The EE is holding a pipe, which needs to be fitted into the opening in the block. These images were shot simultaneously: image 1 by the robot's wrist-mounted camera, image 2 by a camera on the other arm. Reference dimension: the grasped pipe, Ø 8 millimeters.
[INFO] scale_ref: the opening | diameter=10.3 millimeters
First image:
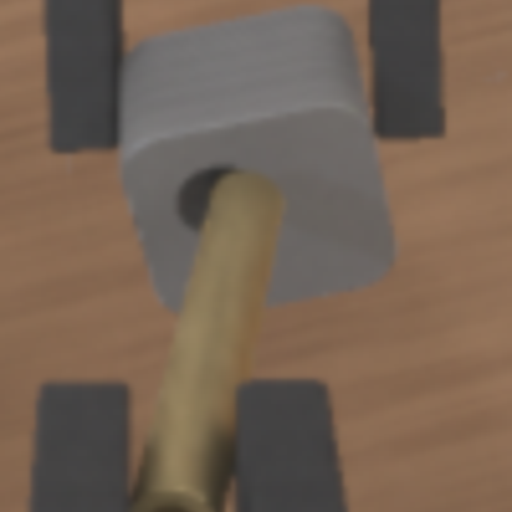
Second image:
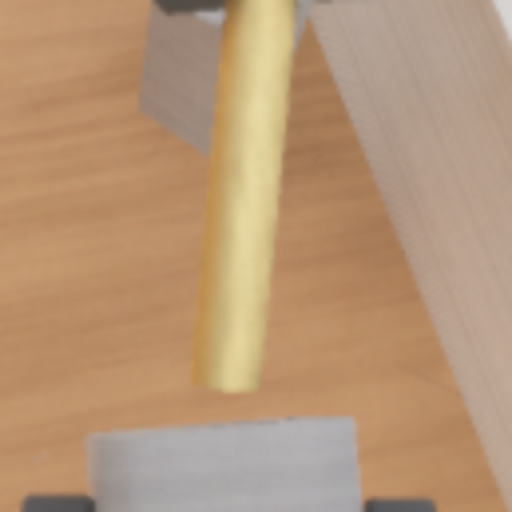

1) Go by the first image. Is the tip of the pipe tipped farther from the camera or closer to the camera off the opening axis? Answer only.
farther
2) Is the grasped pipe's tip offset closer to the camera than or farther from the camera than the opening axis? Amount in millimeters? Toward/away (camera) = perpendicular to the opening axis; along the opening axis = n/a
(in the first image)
closer, 3.2 mm
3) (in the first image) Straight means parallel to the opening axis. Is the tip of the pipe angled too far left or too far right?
Too far right
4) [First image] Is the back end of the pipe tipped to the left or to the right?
left
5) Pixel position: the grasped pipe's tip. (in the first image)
[247, 202]
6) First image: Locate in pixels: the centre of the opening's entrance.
[220, 201]
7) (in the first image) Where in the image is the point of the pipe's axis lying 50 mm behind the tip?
[181, 489]
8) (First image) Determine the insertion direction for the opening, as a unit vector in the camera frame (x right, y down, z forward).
[-0.05, -0.54, 0.84]
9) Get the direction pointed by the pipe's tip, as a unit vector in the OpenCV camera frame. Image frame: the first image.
[0.13, -0.39, 0.91]
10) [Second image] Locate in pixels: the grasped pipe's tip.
[224, 384]
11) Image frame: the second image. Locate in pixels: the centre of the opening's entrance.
[253, 422]
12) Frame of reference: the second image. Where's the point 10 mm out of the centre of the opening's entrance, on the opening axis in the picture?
[246, 335]
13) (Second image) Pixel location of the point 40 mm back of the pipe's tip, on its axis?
[258, 28]
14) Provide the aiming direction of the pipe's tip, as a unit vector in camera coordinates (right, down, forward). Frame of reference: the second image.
[-0.09, 0.99, 0.05]
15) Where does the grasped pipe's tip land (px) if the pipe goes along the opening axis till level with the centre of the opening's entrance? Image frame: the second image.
[228, 425]
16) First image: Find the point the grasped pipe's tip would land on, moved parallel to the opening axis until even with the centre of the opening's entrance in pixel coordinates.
[245, 177]
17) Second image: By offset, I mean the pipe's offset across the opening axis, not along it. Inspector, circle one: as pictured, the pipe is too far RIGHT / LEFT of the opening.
Left
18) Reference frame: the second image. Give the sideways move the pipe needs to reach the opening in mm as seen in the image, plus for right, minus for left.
+2.9 mm
